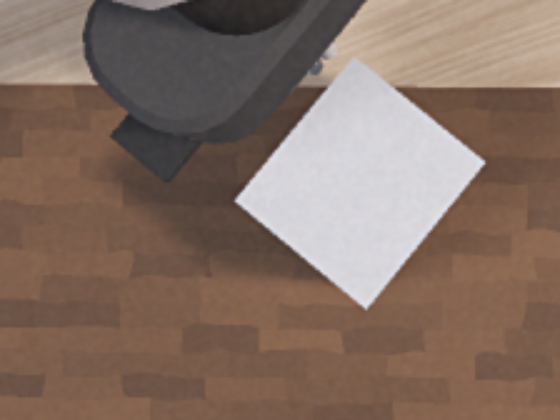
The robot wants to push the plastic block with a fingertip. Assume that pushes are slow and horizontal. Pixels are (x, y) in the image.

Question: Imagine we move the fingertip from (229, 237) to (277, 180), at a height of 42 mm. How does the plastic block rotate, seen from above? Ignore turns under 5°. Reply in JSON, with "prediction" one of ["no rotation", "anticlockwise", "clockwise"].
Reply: {"prediction": "clockwise"}
